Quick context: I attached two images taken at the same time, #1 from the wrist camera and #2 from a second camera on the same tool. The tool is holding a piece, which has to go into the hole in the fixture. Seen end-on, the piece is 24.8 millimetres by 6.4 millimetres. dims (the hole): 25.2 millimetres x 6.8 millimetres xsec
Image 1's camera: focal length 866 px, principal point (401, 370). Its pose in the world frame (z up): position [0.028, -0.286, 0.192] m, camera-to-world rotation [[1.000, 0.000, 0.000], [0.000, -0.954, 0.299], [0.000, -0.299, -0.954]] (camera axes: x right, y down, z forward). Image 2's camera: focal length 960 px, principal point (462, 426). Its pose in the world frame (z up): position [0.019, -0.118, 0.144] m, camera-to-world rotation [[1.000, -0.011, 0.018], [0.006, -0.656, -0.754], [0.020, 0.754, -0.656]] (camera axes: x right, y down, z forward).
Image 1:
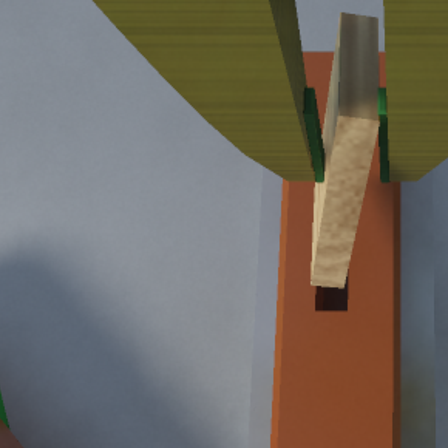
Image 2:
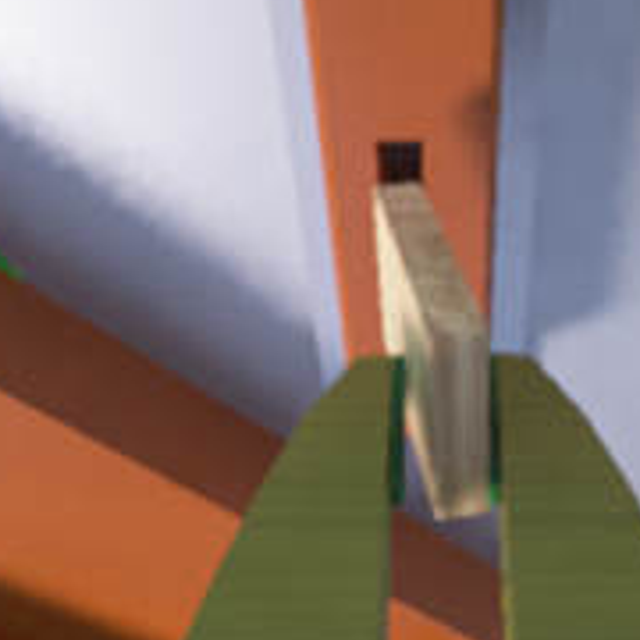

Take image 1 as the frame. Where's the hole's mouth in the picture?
(332, 256)
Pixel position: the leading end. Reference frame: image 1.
(328, 237)
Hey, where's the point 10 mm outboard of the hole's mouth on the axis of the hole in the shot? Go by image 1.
(329, 235)
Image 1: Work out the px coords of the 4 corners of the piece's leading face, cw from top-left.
(314, 189), (345, 193), (343, 288), (310, 285)
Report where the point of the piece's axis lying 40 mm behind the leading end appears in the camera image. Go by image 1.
(356, 79)
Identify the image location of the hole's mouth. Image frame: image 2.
(402, 212)
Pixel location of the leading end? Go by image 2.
(401, 265)
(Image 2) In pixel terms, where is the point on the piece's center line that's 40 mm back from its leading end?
(456, 416)
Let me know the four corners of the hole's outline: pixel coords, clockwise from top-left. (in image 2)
(374, 140), (422, 140), (426, 276), (384, 276)
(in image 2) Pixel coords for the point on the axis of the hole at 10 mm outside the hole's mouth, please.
(401, 254)
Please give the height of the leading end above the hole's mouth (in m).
0.0112 m
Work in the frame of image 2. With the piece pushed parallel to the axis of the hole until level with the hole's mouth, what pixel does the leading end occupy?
(402, 218)
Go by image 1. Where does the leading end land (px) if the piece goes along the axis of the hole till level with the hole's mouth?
(332, 261)
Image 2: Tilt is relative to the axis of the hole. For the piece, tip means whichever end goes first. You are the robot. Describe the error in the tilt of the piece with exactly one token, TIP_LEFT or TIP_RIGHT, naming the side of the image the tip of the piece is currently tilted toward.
TIP_LEFT
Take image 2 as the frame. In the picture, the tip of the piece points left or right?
left
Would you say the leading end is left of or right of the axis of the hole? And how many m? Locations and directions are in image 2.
Right, 0.0001 m
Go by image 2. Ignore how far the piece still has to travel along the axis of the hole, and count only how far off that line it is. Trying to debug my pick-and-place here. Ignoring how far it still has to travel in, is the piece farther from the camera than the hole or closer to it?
Farther
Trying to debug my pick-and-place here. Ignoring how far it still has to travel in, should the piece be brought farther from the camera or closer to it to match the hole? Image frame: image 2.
Closer
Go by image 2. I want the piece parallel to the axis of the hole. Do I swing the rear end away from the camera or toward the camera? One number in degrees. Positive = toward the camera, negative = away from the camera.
-15
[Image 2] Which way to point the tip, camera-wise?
Toward the camera.
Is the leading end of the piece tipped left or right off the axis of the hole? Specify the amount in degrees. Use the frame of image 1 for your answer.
Left, 13°
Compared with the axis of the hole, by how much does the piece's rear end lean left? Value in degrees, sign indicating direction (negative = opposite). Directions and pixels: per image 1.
-13
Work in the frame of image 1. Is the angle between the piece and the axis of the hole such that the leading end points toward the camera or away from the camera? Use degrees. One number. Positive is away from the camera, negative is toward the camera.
-12
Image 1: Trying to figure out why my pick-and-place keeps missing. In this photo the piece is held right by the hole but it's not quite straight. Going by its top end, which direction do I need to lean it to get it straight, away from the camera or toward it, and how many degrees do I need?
Toward the camera, 12°
